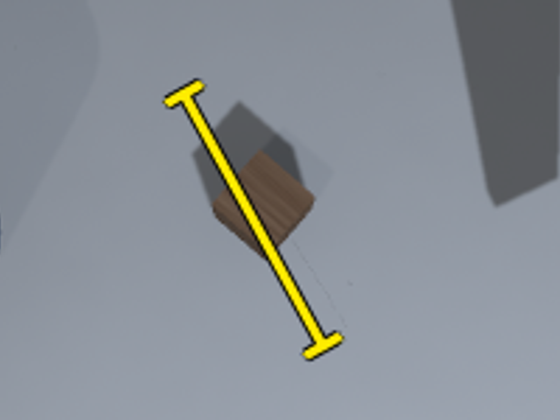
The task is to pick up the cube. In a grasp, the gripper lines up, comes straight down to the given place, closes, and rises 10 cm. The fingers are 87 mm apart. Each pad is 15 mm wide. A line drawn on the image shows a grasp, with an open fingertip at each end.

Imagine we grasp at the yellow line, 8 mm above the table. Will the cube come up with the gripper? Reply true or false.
true
